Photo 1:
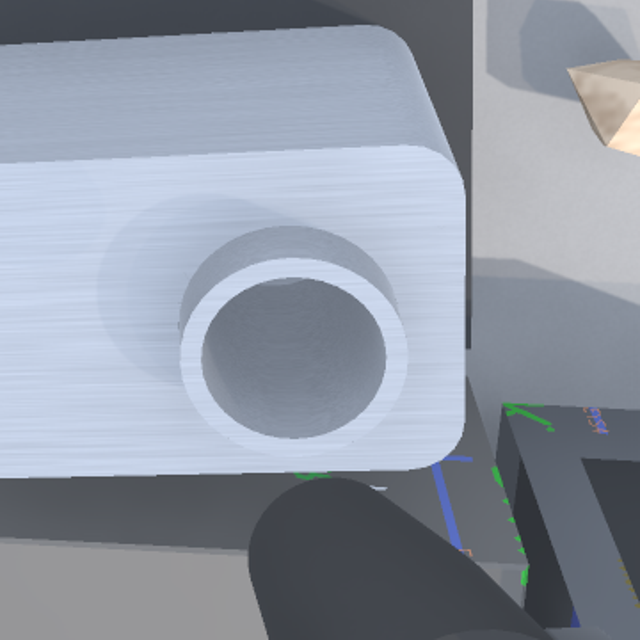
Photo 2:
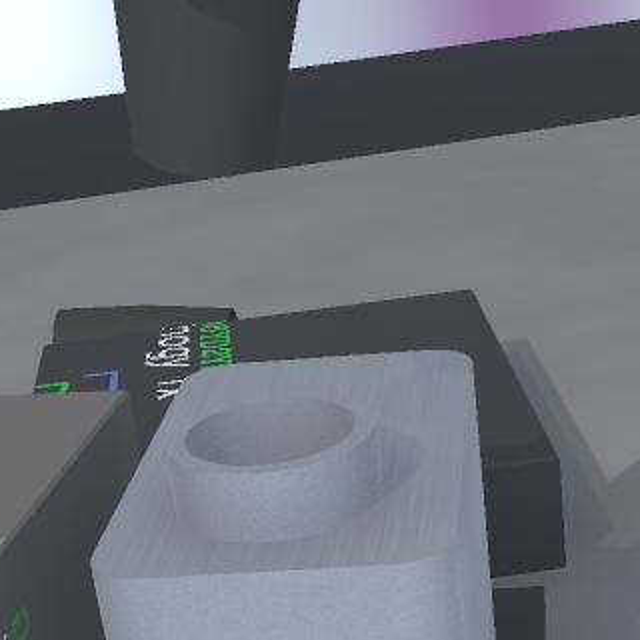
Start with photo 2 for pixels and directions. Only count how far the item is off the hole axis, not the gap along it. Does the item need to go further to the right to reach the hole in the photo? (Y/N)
Y

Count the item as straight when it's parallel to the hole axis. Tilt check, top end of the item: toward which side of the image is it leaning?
Right

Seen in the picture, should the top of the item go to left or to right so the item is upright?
left

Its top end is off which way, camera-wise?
Toward the camera.

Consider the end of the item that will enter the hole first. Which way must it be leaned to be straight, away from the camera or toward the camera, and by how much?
Toward the camera, 14°

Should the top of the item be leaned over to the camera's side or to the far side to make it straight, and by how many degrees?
To the far side, 14 degrees.
